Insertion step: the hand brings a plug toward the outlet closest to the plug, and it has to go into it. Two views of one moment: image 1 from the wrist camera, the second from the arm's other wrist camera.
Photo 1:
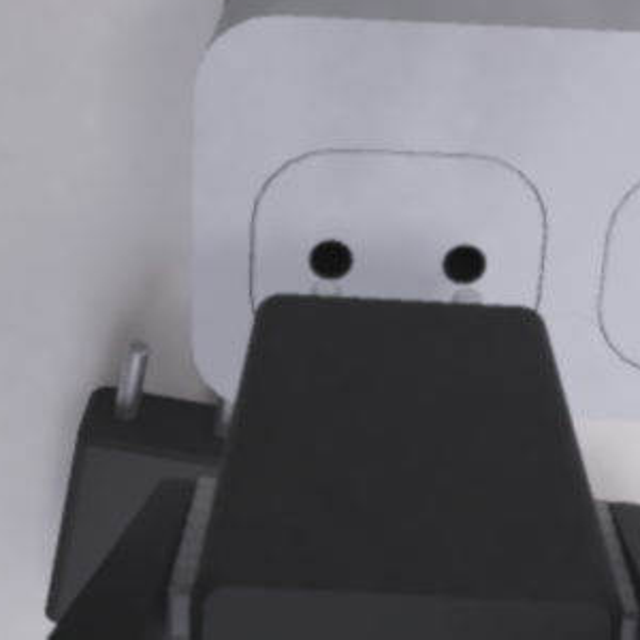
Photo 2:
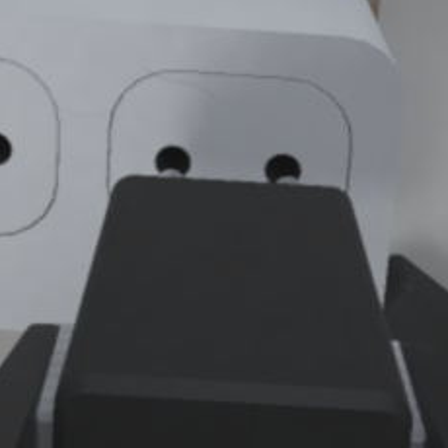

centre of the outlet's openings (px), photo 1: (397, 262)
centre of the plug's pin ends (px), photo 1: (396, 296)
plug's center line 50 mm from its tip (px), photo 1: (401, 558)
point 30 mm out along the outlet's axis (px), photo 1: (410, 378)
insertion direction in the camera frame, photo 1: [-0.04, -0.28, 0.96]
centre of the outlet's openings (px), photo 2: (227, 166)
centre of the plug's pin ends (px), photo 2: (229, 184)
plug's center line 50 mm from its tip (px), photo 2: (229, 382)
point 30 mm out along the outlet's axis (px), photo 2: (219, 255)
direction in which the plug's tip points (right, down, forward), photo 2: [0.02, -0.22, 0.98]
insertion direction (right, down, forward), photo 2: [0.05, -0.22, 0.97]
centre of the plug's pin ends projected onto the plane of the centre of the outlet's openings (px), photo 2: (231, 162)
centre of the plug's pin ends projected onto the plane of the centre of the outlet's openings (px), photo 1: (393, 267)
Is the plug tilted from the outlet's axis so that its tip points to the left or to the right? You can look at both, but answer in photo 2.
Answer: left
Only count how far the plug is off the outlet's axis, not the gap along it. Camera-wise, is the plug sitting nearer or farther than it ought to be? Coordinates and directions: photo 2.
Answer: nearer
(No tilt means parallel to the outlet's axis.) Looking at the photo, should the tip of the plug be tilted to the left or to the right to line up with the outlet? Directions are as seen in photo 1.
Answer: To the left.
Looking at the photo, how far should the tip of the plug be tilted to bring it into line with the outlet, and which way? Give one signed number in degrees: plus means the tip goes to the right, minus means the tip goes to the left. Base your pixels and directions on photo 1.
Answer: -2°
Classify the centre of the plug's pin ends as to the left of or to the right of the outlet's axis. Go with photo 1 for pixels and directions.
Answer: left
